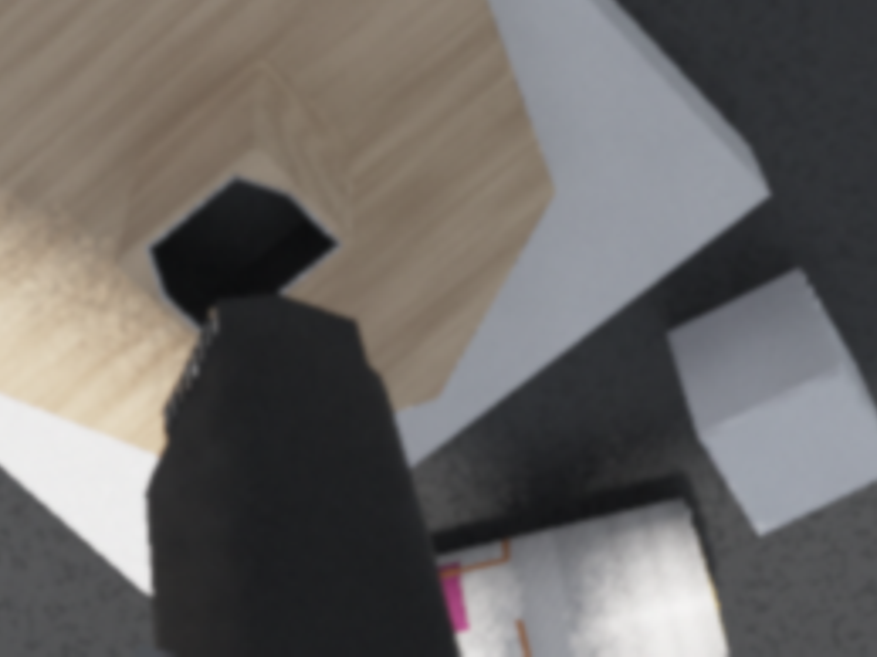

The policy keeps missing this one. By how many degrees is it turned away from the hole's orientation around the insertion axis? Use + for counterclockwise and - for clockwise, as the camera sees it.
22°
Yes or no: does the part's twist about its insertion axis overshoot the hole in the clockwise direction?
No
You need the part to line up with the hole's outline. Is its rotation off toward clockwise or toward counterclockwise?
It's off toward counterclockwise.
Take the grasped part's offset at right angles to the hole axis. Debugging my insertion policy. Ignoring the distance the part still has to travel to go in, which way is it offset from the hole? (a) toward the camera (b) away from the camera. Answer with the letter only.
a
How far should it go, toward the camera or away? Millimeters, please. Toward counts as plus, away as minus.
-2.4 mm
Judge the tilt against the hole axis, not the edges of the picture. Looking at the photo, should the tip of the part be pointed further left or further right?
It should be pointed further right.
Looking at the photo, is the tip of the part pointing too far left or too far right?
It's pointing too far left.
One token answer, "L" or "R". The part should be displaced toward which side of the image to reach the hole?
L
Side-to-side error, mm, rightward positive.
2.5 mm
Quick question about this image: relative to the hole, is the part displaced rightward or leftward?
It's displaced rightward.
